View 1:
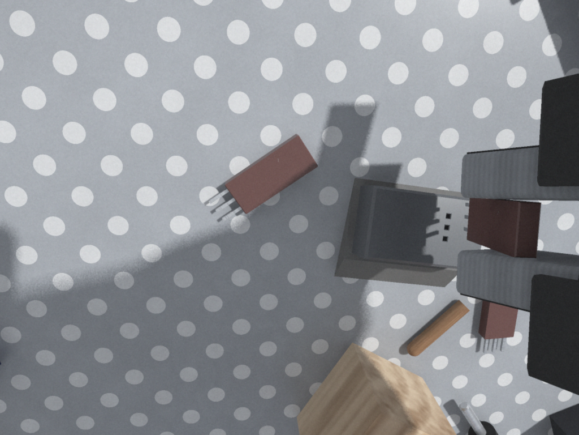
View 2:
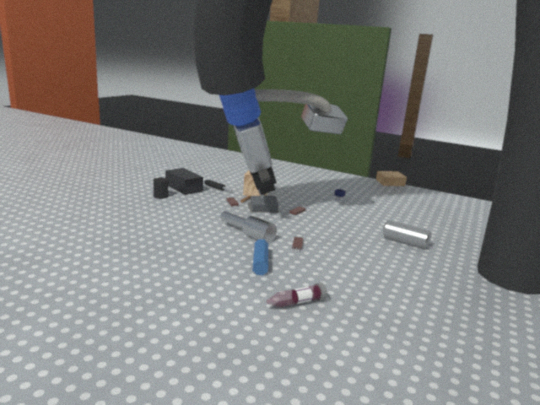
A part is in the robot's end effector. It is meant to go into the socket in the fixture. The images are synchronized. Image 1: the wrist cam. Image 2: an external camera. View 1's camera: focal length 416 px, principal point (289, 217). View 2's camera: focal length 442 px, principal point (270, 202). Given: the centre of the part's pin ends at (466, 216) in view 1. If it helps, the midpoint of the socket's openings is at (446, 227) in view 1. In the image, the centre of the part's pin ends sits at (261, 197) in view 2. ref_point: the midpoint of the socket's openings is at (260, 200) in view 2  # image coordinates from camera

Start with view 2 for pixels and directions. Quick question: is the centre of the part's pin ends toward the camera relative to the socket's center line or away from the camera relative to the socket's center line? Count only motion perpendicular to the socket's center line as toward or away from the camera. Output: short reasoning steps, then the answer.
View 2: leading end at (261, 197), socket at (260, 200)
View 1: leading end at (466, 216), socket at (446, 227)
Let g be the gap along the axis, d the offset away from view 2's camera, and s the offset to the right in view 2
s ≈ -0.1 mm
In view 2 it looks 4.4 mm out along the axis: 0.83 g + 0.56 d = 4.4
In view 1 it looks -4.0 mm across the axis (down is positive): 0.99 d - 0.17 s = -4.0
Solving: g = 8.0 mm, d = -4.1 mm
=> Toward
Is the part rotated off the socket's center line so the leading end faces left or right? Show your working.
Leading end at (261, 197)
10 mm back along its center line: (263, 191)
If it were straight, that would be at (262, 191)
The difference has a component of 1.3 px right
At about 0.71 px/mm, that's 1.3 / 0.71 = 1.8 mm
Its back end leans asin(1.8 / 10) = 10° that way, so its leading end points left
=> Left
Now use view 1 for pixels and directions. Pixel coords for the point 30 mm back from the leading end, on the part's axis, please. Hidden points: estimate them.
(517, 227)
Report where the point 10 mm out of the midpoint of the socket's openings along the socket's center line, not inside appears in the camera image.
(465, 230)
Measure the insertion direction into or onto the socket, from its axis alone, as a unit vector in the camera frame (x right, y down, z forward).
[-0.14, -0.06, 0.99]
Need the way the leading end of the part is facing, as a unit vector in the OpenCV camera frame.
[0.06, -0.08, 0.99]
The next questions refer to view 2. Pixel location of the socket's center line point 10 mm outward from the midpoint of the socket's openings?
(261, 194)
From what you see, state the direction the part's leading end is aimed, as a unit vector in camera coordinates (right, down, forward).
[-0.30, 0.83, 0.48]
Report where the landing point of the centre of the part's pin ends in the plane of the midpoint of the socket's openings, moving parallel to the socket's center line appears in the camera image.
(260, 201)
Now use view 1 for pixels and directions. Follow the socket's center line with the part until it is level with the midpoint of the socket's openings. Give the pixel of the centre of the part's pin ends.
(451, 215)
